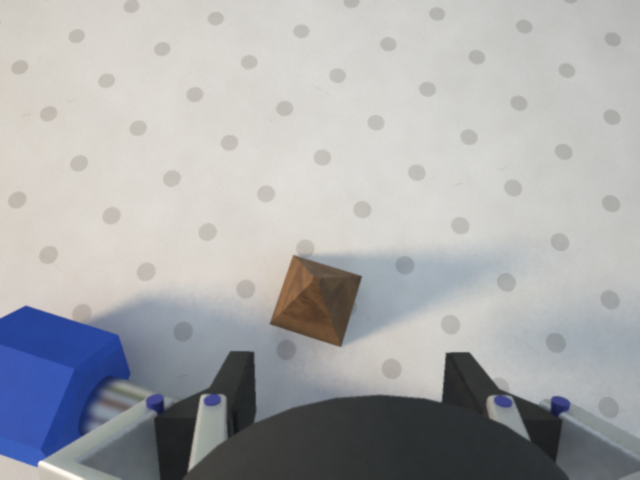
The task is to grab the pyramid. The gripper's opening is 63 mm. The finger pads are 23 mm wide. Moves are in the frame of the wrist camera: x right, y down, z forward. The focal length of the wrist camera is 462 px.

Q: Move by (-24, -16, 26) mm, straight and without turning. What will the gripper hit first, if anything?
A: Nothing

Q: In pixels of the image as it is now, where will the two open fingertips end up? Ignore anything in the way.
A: (203, 319) and (364, 320)

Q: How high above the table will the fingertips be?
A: 36 mm
